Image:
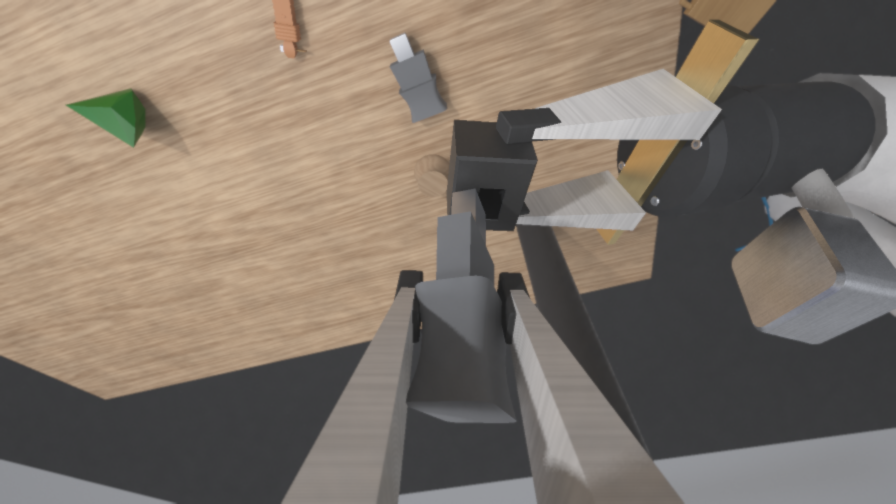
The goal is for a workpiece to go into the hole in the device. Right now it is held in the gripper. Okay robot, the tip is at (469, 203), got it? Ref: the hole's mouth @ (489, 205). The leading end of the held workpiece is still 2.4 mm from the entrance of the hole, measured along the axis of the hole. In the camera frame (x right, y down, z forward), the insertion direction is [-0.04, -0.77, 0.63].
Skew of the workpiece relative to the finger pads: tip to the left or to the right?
Right
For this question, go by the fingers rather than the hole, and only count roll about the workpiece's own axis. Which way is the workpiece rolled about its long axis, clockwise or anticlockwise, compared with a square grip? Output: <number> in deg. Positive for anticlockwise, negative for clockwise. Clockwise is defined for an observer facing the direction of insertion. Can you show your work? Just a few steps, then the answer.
Across its tip, its midline runs from (459, 204) to (480, 201)
Square in the fingers, that would run from (458, 202) to (480, 203)
So it's rolled about 20° anticlockwise
Answer: 20
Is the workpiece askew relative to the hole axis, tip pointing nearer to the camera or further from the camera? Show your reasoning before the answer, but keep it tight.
Tip at (469, 203)
50 mm back along its center line: (467, 321)
If it were straight, that would be at (480, 314)
The difference has a component of 7.6 px further from the camera
At about 1.5 px/mm, that's 7.6 / 1.5 = 5.1 mm
Its rear end leans asin(5.1 / 50) = 6° that way, so its tip points nearer to the camera
Answer: Nearer
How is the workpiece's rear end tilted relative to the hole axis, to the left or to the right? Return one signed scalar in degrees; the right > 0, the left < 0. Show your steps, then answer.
Tip at (469, 203)
50 mm back along its center line: (467, 321)
If it were straight, that would be at (480, 314)
The difference has a component of 14.4 px to the left
At about 3.15 px/mm, that's 14.4 / 3.15 = 4.6 mm
Its rear end leans asin(4.6 / 50) = 5° that way, so its tip points to the right
Answer: -5
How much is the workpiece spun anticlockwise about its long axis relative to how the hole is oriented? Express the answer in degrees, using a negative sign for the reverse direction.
23
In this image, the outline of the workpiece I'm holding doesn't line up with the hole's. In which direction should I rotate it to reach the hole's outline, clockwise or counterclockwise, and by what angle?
Clockwise, 23°.
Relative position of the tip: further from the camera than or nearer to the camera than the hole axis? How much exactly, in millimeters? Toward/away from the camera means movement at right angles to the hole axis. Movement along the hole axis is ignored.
Nearer, 4.9 mm
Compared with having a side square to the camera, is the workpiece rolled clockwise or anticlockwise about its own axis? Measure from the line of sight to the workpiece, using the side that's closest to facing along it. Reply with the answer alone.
Anticlockwise
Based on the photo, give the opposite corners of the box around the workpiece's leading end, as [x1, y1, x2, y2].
[453, 188, 484, 216]
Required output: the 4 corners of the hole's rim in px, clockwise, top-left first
(480, 188), (505, 189), (497, 220), (474, 219)
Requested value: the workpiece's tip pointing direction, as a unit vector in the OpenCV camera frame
[0.04, -0.84, 0.54]
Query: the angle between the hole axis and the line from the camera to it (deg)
44°
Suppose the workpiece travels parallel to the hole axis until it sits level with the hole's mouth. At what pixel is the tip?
(469, 198)
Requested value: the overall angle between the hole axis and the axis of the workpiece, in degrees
8°
